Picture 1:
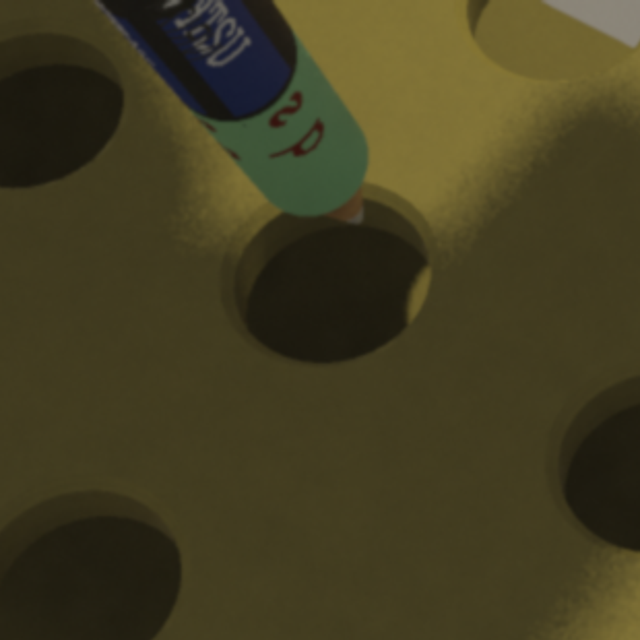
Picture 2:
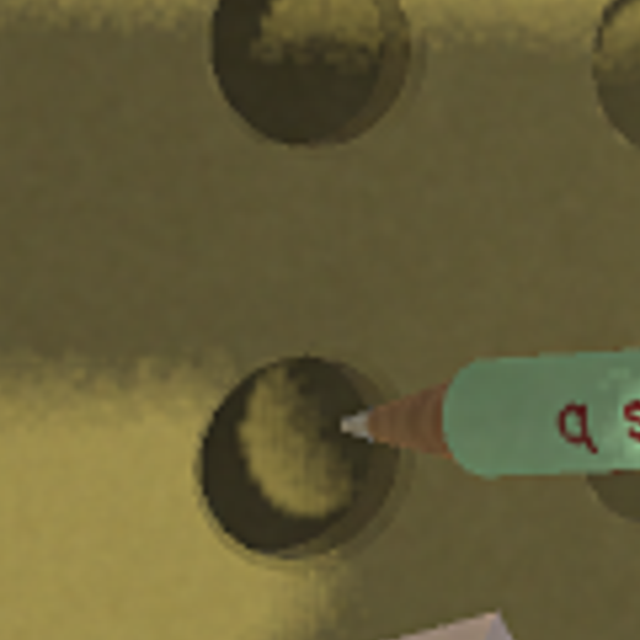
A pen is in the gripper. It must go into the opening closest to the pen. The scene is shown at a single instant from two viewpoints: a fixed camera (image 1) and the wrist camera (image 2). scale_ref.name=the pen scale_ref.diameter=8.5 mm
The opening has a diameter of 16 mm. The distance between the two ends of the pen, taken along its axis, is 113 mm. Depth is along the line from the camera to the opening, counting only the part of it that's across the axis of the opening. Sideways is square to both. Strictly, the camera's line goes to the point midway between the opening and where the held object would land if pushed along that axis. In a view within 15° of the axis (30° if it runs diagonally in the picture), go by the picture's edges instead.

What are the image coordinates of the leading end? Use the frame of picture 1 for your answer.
[356, 218]

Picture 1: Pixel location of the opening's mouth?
[329, 271]

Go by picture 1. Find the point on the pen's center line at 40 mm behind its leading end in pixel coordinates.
[209, 28]

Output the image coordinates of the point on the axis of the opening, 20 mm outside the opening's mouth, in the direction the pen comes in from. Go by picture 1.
[276, 124]

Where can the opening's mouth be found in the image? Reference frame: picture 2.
[308, 459]

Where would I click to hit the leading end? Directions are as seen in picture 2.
[345, 425]

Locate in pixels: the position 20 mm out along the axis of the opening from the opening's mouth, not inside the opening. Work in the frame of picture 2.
[439, 491]

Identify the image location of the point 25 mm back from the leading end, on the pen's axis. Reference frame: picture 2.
[597, 411]

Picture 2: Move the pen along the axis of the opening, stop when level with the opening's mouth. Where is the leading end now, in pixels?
[290, 413]

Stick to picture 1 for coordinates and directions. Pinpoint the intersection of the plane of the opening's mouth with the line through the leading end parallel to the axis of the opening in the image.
[376, 278]

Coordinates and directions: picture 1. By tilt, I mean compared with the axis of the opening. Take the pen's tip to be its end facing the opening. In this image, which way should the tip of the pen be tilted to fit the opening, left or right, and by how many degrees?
Left, 7 degrees

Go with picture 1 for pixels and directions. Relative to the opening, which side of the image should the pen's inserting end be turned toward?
Left

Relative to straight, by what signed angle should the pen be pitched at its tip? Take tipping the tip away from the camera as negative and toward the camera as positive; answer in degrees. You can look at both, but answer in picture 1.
+15°

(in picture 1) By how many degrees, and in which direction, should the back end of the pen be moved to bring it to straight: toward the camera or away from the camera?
15°, away from the camera

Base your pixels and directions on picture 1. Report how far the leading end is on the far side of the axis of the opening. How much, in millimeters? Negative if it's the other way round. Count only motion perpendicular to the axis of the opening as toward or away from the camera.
-2

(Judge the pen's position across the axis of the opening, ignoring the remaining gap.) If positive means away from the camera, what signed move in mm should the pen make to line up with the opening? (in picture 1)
+2 mm

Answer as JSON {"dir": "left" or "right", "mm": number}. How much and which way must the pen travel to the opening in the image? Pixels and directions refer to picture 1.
{"dir": "left", "mm": 3}

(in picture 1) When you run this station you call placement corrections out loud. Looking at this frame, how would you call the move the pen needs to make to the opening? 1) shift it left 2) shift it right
1
